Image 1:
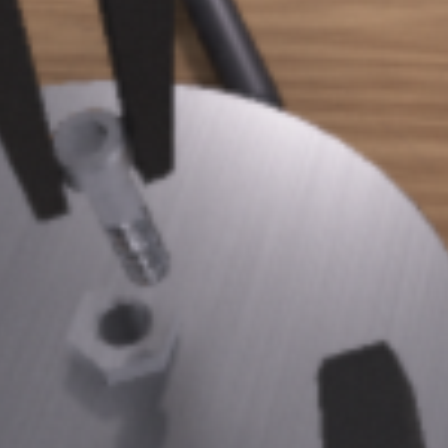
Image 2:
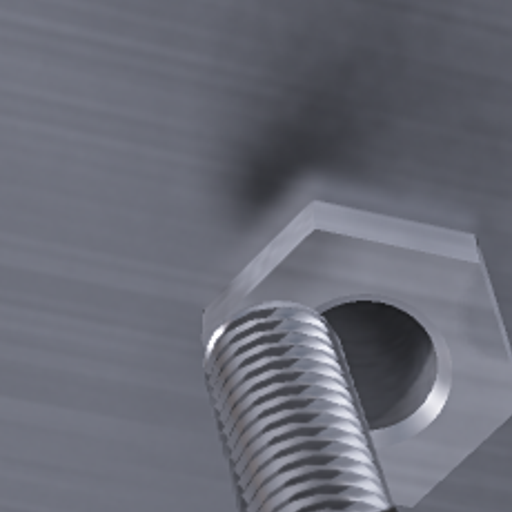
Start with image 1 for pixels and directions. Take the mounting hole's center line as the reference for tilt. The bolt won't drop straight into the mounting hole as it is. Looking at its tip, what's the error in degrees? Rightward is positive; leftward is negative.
+8°
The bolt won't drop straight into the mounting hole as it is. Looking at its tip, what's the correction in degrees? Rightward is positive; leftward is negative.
-8°
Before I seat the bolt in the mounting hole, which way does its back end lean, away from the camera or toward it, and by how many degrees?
Toward the camera, by 7 degrees.
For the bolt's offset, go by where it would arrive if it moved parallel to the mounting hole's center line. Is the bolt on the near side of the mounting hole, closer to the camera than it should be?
No
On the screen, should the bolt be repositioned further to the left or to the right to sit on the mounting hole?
It should be repositioned further to the left.
